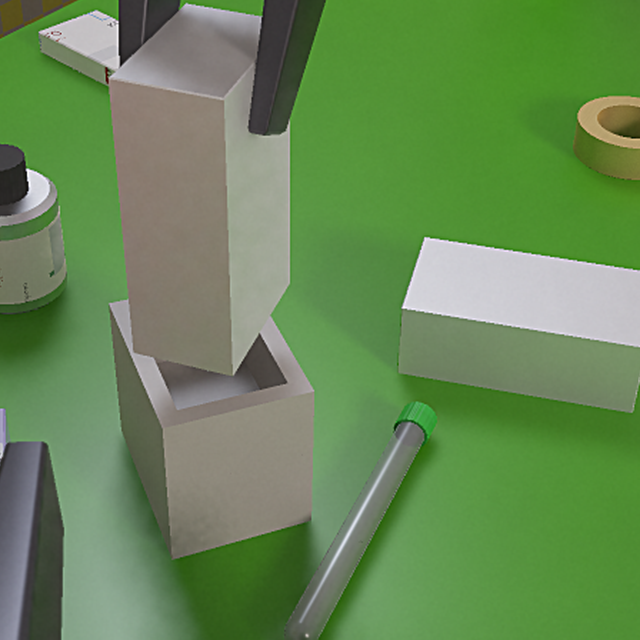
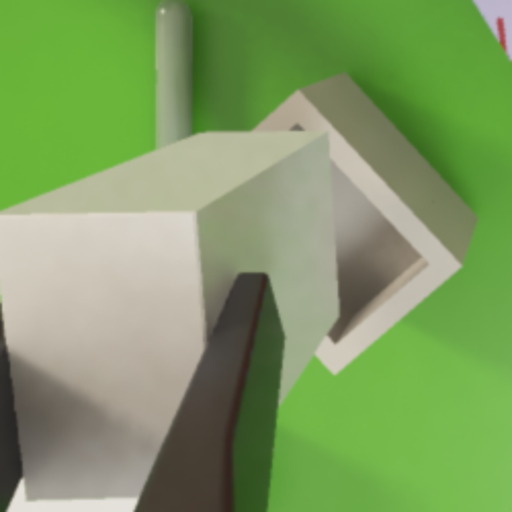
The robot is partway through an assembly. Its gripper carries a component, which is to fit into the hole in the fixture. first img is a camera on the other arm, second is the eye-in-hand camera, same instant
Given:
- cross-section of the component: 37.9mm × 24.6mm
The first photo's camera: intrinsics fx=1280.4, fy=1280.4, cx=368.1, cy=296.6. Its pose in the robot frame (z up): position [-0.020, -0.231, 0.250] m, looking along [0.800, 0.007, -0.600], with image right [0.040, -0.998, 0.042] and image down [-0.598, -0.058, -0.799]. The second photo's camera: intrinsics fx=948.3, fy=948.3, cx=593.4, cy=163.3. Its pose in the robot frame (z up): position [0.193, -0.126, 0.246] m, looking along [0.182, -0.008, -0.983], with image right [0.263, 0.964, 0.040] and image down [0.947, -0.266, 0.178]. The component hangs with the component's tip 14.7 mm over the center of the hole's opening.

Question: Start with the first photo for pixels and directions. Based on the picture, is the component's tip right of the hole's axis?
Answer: yes

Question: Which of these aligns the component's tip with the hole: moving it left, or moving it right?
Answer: left

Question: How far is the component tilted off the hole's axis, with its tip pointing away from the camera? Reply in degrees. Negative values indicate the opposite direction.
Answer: 0

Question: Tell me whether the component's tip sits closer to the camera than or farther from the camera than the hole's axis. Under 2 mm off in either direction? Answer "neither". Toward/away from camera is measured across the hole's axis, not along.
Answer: closer

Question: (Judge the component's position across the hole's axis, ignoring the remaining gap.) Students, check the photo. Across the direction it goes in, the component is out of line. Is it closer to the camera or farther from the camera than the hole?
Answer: Closer

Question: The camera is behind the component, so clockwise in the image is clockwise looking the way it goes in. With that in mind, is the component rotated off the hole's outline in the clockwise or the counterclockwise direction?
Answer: It's rotated off in the clockwise direction.

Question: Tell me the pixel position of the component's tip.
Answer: (214, 317)

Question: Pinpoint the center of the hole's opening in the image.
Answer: (207, 345)

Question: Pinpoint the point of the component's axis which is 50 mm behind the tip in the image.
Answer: (207, 136)

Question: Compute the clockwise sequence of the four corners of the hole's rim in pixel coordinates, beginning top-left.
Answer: (132, 310), (234, 288), (288, 383), (177, 410)

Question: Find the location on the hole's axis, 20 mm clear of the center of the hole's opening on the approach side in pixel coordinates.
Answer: (204, 281)

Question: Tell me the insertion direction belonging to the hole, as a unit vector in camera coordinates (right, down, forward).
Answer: [-0.04, 0.80, 0.60]

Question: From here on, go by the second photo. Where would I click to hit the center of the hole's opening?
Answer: (316, 236)

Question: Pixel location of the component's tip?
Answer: (272, 225)

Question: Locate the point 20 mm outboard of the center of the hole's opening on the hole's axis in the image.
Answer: (291, 262)

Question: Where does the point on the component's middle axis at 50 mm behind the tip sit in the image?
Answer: (173, 307)

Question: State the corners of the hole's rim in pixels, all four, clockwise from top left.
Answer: (201, 207), (297, 122), (429, 264), (335, 345)

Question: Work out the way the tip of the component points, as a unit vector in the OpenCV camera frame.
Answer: [-0.04, -0.18, 0.98]

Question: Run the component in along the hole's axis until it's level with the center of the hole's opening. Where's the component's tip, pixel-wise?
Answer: (292, 209)

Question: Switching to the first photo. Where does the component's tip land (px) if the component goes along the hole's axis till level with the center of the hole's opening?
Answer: (216, 364)

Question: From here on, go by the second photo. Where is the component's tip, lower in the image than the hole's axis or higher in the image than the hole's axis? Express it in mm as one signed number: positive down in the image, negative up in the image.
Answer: -6.1

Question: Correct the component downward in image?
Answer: Yes
